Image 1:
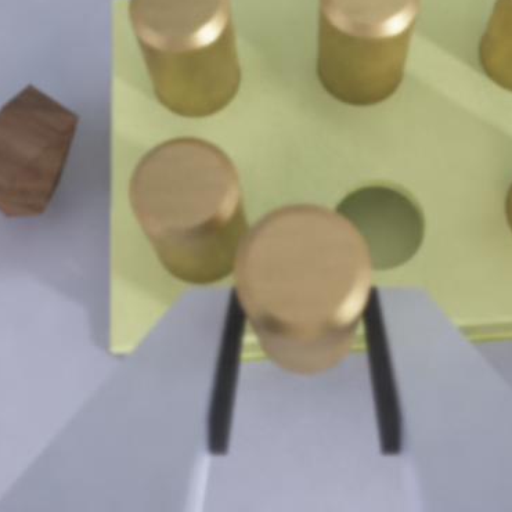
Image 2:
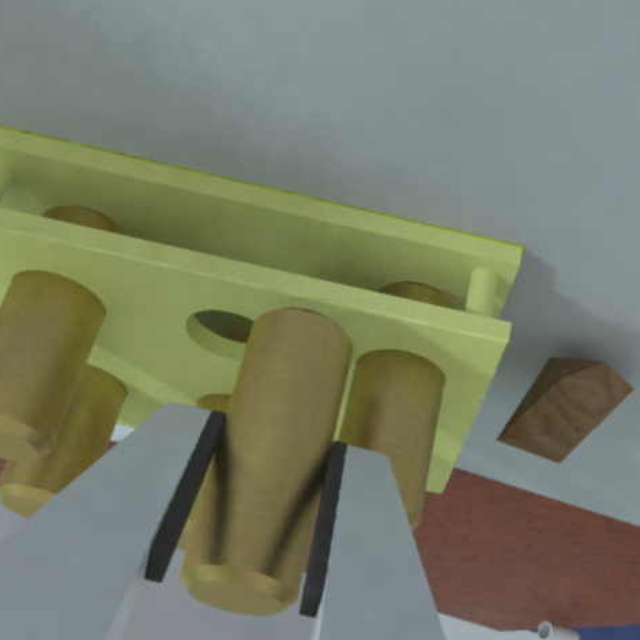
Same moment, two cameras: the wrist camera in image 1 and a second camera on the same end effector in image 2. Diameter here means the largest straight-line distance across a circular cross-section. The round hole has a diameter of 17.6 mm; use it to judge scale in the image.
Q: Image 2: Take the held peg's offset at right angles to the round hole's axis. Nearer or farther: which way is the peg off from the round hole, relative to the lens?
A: Nearer
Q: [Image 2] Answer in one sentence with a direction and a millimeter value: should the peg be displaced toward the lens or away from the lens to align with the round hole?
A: It should be displaced 20 mm away from the lens.
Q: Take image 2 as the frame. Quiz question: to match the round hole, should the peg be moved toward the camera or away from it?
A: Away from it
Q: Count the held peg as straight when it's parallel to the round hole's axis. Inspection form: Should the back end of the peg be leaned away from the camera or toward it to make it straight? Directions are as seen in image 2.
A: The back end should be leaned 2° away from the camera.
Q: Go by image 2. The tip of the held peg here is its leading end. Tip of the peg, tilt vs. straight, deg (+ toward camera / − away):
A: -2°
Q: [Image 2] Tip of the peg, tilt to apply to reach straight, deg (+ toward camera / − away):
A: 2°
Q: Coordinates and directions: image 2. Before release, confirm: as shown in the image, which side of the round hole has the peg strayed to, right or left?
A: Right
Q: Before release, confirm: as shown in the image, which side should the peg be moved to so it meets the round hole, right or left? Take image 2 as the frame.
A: Left
